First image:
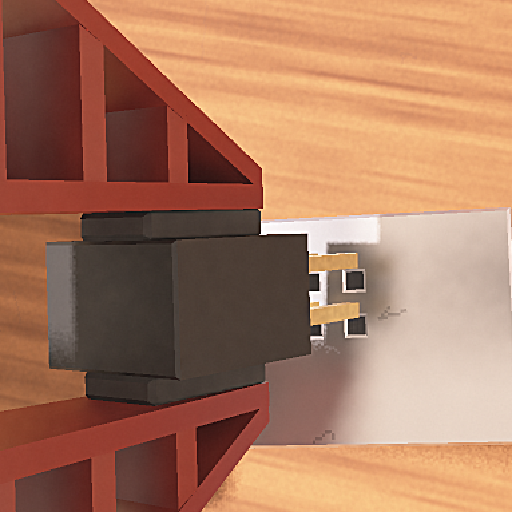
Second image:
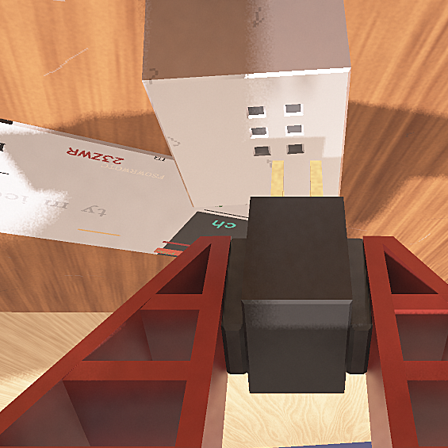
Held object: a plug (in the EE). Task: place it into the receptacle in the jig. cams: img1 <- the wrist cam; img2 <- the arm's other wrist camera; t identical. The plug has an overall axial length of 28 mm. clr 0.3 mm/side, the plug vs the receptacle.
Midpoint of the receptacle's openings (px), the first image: (311, 304)
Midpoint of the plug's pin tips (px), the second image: (296, 194)
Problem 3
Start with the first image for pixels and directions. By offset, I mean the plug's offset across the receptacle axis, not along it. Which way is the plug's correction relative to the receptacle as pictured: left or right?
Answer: Left
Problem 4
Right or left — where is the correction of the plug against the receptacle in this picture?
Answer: Left
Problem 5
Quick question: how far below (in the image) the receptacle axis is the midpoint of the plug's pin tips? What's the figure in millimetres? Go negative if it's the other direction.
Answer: -2.4
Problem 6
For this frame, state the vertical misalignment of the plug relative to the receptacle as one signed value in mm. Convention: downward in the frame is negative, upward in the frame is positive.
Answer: +2.4 mm
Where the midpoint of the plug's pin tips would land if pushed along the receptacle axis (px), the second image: (293, 140)
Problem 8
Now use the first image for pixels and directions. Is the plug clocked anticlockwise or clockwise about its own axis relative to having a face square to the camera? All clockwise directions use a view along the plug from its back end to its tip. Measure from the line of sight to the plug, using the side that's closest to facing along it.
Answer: Clockwise
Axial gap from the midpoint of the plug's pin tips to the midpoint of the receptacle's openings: 8.9 mm
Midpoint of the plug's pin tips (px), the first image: (313, 284)
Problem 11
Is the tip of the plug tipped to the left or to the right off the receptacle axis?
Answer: Right
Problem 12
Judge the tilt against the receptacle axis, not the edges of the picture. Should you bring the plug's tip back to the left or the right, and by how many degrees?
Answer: The left, 25°
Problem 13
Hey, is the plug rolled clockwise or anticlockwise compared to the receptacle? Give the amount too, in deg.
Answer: Clockwise, 2°
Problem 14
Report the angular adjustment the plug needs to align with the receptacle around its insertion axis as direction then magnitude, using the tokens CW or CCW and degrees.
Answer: CCW 2
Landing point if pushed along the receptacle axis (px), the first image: (332, 283)
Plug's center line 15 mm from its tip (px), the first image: (212, 295)
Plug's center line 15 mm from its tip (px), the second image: (296, 270)
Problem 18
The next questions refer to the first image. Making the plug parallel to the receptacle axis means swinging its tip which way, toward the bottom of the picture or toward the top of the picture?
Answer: Down
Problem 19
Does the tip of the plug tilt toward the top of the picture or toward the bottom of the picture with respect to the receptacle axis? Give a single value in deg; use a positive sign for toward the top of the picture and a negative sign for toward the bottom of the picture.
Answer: 4
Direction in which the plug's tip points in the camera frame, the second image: [0.00, -0.67, 0.74]
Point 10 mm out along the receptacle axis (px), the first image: (287, 307)
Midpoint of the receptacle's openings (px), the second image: (276, 131)
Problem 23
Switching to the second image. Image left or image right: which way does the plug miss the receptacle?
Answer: Image right
